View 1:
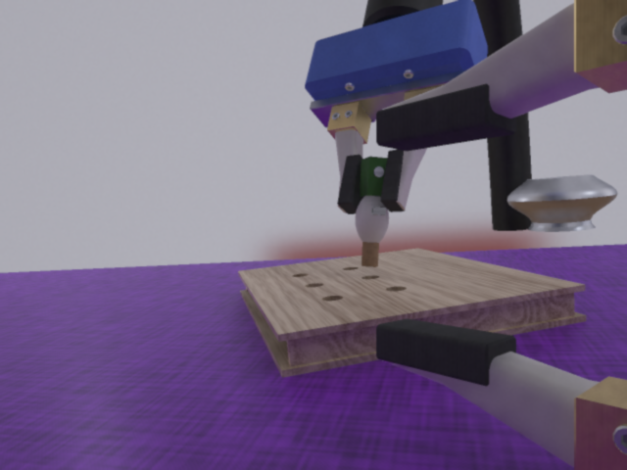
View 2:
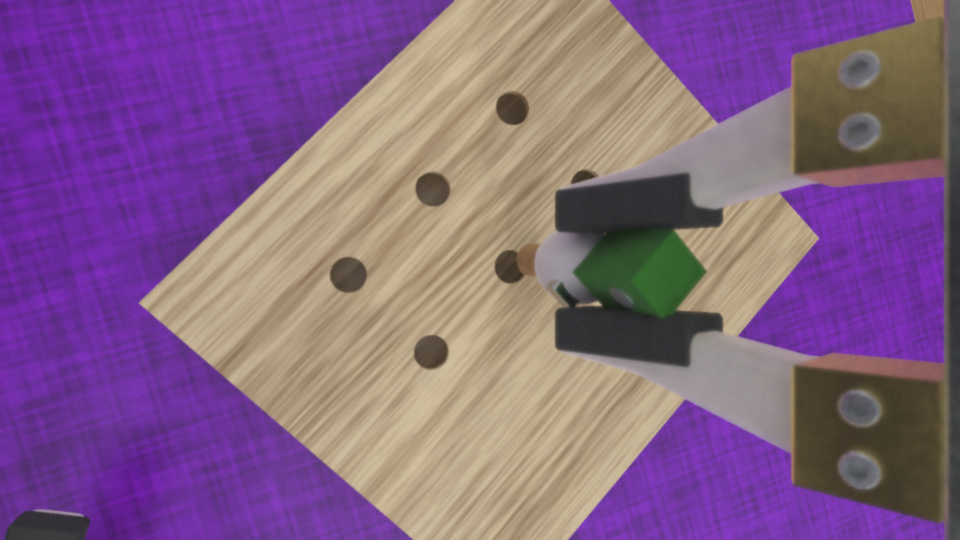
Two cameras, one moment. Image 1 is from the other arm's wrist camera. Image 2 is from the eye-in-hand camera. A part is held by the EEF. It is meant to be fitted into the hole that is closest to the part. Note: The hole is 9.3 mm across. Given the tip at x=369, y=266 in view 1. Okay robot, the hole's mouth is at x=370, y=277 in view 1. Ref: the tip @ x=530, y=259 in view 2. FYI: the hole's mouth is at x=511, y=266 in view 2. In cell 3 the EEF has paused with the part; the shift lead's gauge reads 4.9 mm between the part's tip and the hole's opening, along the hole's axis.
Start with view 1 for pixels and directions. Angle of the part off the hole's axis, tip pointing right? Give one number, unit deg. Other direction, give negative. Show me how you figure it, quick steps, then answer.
Tip at x=369, y=266
50 mm back along its center line: x=374, y=169
If it were straight, that would be at x=362, y=168
The difference has a component of 12.6 px right
At about 1.98 px/mm, that's 12.6 / 1.98 = 6.4 mm
Its rear end leans asin(6.4 / 50) = 7° that way, so its tip points left
=> -7

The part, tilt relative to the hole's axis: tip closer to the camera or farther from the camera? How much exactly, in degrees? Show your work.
If it were straight, the part would be seen about 80° from end-on
It's seen about 86° from end-on
Its rear end leans 86 - 80 = 6° farther from the camera, so its tip points closer to the camera
=> closer, 6°

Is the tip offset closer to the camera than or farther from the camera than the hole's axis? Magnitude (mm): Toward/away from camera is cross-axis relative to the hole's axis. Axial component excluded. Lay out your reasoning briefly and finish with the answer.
View 1: tip at x=369, y=266, hole at x=370, y=277
View 2: tip at x=530, y=259, hole at x=511, y=266
Let g be the gap along the axis, d the offset away from view 1's camera, and s the offset to the right in view 1
s ≈ 0.1 mm
In view 1 it looks 5.7 mm out along the axis: 0.98 g + 0.2 d = 5.7
In view 2 it looks 5.2 mm out along the axis: 0.25 g + 0.88 d + 0.4 s = 5.2
Solving: g = 4.9 mm, d = 4.5 mm
=> farther, 4.5 mm

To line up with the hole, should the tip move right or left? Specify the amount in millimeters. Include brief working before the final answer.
Tip at x=369, y=266, hole at x=370, y=277
Gap along the axis ≈ 4.9 mm
Pushed straight in, it lands at x=370, y=275
Its miss has a component of 0.1 px right
Scale that way ≈ 1.97 px/mm
Offset = 0.1 / 1.97 = 0.1 mm
=> left, 0.1 mm

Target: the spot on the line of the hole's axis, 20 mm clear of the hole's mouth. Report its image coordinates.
x=367, y=238

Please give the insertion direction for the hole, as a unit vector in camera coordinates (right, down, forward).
[0.09, 0.99, 0.10]

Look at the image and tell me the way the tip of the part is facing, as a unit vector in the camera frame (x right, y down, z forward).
[-0.05, 1.00, 0.01]

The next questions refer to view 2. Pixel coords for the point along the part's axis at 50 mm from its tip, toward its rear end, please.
x=650, y=273

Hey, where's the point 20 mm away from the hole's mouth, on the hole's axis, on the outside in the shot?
x=532, y=266

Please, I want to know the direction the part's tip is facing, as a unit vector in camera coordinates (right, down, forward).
[-0.35, -0.07, 0.94]

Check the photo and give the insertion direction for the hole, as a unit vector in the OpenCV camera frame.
[-0.20, 0.00, 0.98]

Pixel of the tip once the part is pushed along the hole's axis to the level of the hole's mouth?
x=525, y=259

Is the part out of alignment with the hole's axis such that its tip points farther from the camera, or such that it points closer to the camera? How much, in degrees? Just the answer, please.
closer, 9°

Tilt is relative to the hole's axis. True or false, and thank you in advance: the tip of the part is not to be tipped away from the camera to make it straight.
False
